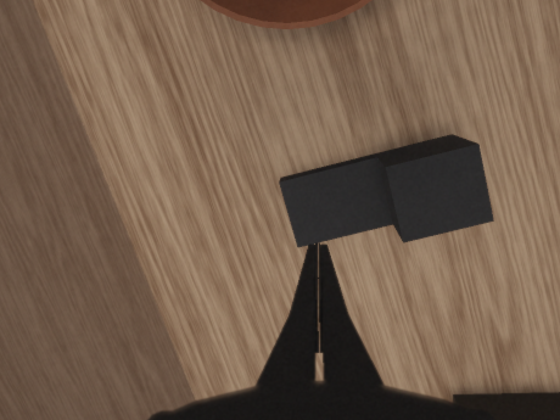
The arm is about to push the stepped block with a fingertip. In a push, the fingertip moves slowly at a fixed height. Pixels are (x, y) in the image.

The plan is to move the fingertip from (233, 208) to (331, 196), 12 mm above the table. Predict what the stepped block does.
It slides along with almost no turn.
